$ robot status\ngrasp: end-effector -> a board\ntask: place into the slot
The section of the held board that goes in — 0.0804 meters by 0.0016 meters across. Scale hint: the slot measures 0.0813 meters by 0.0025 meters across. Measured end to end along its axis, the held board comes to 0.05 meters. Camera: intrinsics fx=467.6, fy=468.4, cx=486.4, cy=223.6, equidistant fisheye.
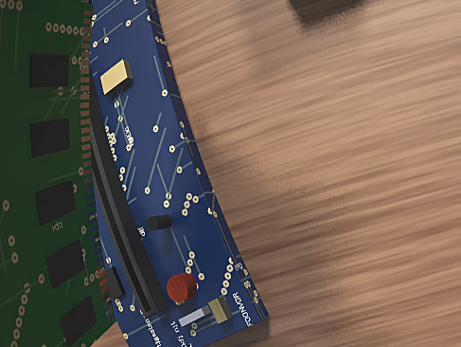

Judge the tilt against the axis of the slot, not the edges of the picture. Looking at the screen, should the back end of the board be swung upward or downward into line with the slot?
upward
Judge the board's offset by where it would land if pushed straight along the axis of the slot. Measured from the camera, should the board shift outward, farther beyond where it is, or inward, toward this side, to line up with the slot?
Outward
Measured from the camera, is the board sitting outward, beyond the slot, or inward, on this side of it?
Inward
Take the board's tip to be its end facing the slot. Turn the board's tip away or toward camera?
toward
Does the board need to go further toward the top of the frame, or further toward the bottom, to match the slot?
Further toward the bottom
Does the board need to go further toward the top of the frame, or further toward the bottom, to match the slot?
Further toward the bottom
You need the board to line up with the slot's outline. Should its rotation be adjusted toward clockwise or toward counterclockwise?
It should be adjusted toward counterclockwise.
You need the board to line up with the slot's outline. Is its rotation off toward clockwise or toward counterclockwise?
It's off toward clockwise.
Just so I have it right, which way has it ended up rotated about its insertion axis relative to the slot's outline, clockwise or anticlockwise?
Clockwise
